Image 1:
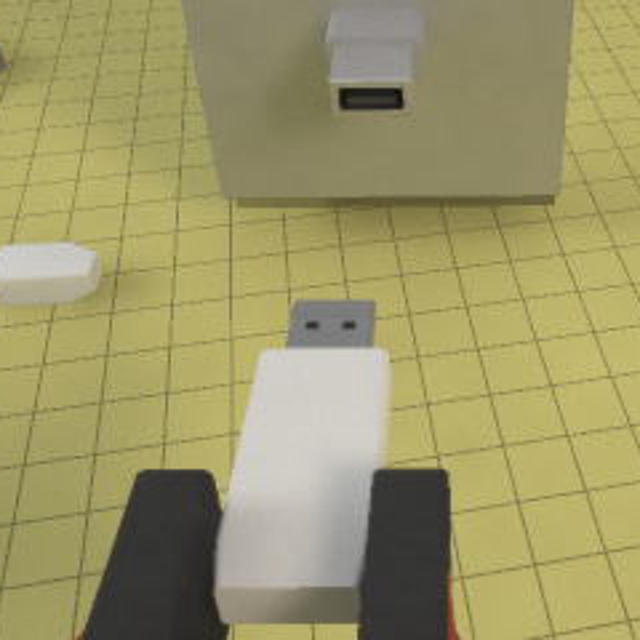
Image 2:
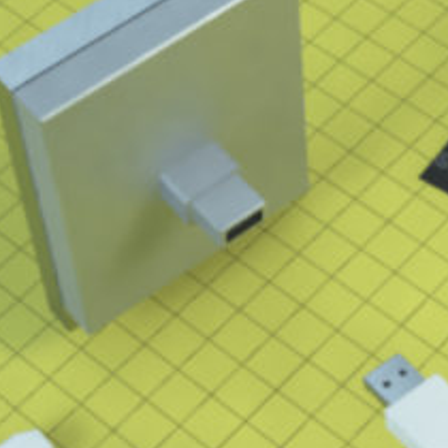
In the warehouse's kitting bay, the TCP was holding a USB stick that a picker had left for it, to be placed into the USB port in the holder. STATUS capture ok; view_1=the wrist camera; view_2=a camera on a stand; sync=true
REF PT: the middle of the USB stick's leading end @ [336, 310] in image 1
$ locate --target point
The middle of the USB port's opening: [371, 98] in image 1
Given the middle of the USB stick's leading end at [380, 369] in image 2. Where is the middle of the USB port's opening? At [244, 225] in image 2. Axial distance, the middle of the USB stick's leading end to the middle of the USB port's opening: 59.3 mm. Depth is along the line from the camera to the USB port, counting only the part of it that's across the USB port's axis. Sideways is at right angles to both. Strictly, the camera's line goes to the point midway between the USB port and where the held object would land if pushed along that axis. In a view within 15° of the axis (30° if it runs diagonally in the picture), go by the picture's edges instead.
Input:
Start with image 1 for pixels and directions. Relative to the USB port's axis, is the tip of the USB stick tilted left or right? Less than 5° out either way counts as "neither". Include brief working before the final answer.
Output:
Tip at [336, 310]
30 mm back along its center line: [311, 469]
If it were straight, that would be at [314, 479]
The difference has a component of 4.7 px left
At about 8.0 px/mm, that's 4.7 / 8.0 = 0.6 mm
Its back end leans asin(0.6 / 30) = 1° that way, so its tip points right
=> neither
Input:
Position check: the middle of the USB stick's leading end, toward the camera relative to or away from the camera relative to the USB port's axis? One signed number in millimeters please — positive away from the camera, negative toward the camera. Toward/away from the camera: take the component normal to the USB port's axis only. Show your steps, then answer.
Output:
Image 1: tip at [336, 310], USB port at [371, 98]
Image 2: tip at [380, 369], USB port at [244, 225]
Let g be the gap along the axis, d the offset away from image 1's camera, and s the offset to the right in image 1
s ≈ -1.6 mm
In image 1 it looks 32.0 mm out along the axis: 0.55 g + 0.84 d + 0.01 s = 32.0
In image 2 it looks 50.9 mm out along the axis: 0.87 g + 0.42 d + 0.26 s = 50.9
Solving: g = 59.3 mm, d = -0.7 mm
=> -0.7
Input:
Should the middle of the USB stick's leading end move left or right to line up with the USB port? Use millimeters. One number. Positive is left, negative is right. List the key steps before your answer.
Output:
Tip at [336, 310], USB port at [371, 98]
Gap along the axis ≈ 59.3 mm
Pushed straight in, it lands at [363, 95]
Its miss has a component of 8.1 px left
Scale that way ≈ 5.13 px/mm
Offset = 8.1 / 5.13 = 1.6 mm
=> -1.6
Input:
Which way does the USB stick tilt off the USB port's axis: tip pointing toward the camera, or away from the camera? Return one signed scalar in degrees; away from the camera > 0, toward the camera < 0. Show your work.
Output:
Tip at [336, 310]
30 mm back along its center line: [311, 469]
If it were straight, that would be at [314, 479]
The difference has a component of 8.9 px toward the camera
At about 4.75 px/mm, that's 8.9 / 4.75 = 1.9 mm
Its back end leans asin(1.9 / 30) = 4° that way, so its tip points away from the camera
=> 4
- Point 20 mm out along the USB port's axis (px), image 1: [364, 159]
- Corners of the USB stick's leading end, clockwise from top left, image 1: [294, 299], [375, 298], [376, 321], [297, 321]
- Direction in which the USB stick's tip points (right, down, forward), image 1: [-0.01, -0.59, 0.81]
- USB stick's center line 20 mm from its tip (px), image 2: [431, 419]
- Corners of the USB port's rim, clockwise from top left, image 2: [225, 232], [261, 208], [262, 219], [226, 243]
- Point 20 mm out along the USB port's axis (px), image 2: [289, 272]
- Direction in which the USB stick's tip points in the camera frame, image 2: [-0.59, -0.56, 0.58]
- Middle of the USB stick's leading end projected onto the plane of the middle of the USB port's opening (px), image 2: [239, 226]
